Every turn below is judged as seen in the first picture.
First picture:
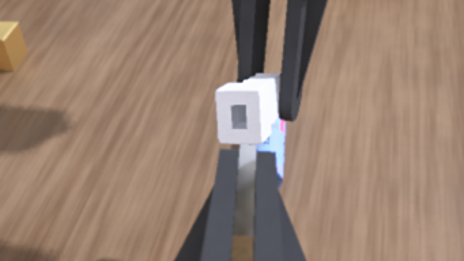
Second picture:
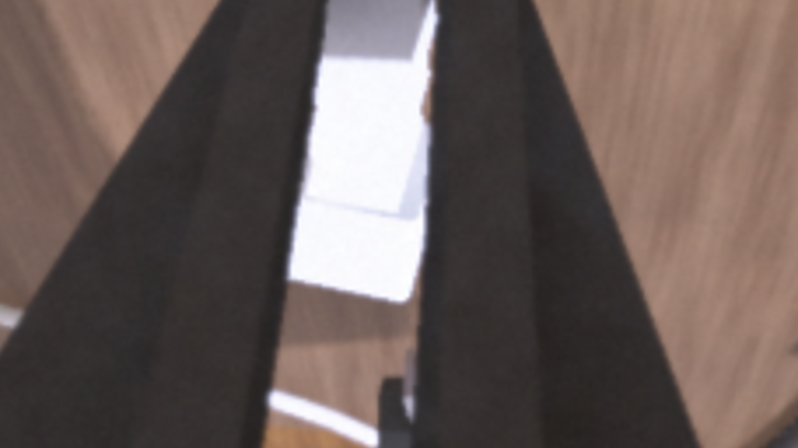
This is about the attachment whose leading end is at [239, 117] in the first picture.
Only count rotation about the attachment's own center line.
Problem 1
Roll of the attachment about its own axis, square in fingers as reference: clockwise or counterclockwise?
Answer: counterclockwise
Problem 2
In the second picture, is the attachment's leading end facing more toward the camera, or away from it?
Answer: away
